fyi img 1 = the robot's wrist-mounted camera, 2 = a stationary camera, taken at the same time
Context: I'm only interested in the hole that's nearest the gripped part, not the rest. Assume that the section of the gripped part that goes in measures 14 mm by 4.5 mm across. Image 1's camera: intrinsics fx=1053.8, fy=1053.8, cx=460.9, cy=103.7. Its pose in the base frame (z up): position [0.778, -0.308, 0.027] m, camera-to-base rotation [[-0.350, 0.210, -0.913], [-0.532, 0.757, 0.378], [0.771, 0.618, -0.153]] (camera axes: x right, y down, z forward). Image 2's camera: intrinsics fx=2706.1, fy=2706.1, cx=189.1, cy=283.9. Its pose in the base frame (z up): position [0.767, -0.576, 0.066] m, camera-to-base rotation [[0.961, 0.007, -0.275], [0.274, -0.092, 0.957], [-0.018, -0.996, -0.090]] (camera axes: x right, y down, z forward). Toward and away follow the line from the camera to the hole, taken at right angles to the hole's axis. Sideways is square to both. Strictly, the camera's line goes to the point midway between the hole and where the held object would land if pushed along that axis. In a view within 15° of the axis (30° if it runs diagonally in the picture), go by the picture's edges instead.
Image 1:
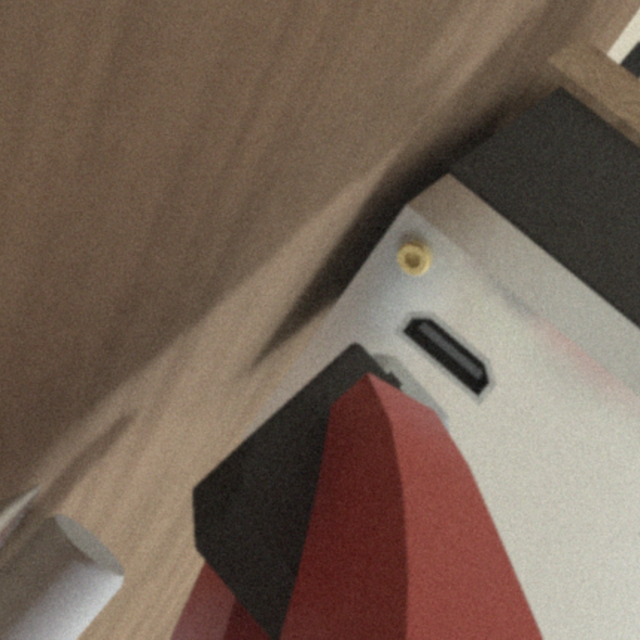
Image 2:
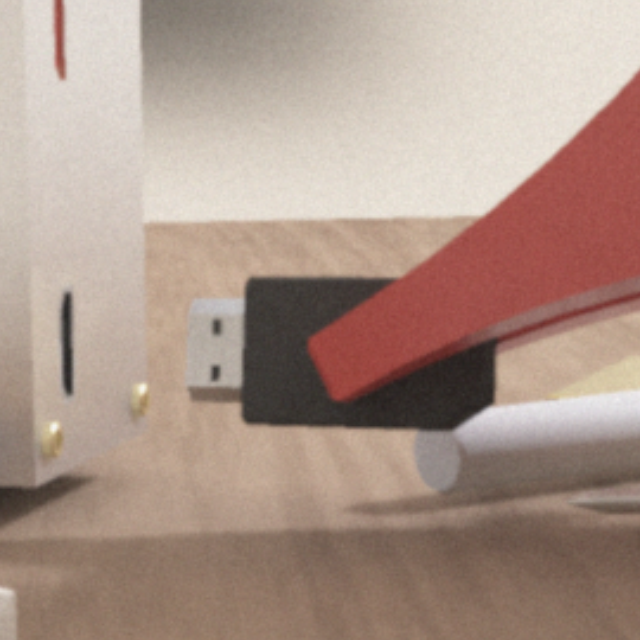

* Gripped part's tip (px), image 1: x=410, y=395
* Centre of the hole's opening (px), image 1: x=448, y=352
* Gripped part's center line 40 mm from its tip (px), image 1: x=266, y=568
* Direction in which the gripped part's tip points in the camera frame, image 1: [0.28, -0.13, 0.95]
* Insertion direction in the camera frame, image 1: [0.35, -0.21, 0.91]
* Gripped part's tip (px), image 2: x=192, y=350
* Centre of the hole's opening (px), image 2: x=66, y=344
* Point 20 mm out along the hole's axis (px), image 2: x=205, y=346
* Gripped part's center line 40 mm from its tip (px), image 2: x=477, y=355
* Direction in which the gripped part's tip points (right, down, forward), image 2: [-0.92, -0.01, 0.38]
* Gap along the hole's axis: 19 mm
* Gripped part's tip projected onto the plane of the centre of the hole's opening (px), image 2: x=56, y=348
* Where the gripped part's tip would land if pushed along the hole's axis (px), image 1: x=464, y=333

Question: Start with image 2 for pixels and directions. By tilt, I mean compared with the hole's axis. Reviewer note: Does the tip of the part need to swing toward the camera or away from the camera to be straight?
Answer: The tip needs to swing 6° toward the camera.

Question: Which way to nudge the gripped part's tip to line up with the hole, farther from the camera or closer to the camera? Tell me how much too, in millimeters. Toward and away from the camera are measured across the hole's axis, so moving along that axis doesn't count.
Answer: Farther, 4 mm

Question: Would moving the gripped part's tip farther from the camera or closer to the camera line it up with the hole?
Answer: Farther

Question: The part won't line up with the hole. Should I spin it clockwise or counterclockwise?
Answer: Spin it 9° counterclockwise.

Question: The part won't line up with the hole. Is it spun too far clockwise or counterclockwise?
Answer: It's spun 9° too far clockwise.
